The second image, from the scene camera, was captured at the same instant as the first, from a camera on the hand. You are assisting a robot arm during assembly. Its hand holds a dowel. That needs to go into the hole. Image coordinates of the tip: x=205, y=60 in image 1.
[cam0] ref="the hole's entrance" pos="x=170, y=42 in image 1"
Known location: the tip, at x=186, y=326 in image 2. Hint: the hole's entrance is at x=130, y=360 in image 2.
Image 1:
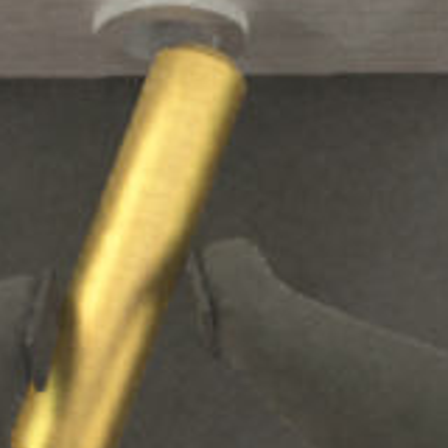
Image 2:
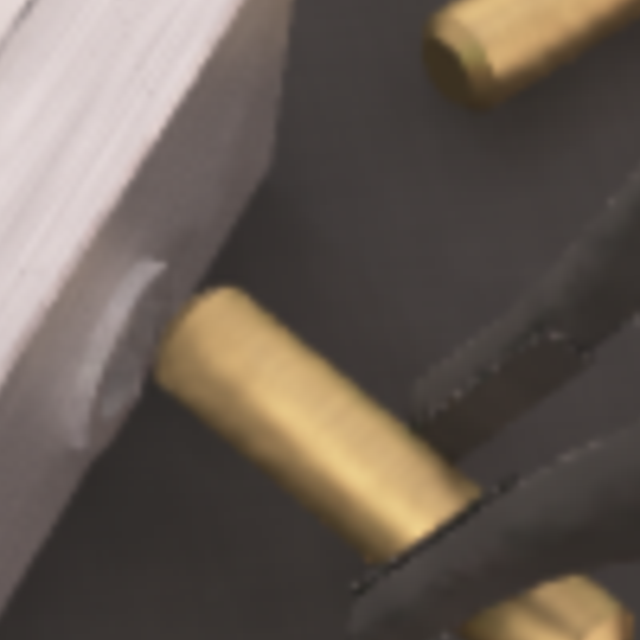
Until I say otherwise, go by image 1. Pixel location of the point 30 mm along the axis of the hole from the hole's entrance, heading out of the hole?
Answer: x=166, y=260
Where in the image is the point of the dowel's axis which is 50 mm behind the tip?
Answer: x=70, y=424
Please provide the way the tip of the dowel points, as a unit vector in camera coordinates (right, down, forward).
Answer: [0.34, -0.93, 0.15]
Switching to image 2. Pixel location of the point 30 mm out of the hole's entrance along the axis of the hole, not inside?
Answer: x=396, y=477
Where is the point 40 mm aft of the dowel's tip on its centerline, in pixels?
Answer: x=477, y=569
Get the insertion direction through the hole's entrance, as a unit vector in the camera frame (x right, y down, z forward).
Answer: [-0.89, -0.33, 0.30]
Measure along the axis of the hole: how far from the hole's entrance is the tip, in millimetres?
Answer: 4.0 mm
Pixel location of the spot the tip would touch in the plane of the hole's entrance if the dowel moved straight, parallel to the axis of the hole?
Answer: x=151, y=311
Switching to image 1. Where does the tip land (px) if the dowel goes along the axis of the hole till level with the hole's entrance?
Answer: x=205, y=31
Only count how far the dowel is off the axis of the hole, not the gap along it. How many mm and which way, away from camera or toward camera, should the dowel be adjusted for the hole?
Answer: 2.9 mm away from the camera.
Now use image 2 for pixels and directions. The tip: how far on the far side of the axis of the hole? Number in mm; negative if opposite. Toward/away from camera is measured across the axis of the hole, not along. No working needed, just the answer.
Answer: +0.5
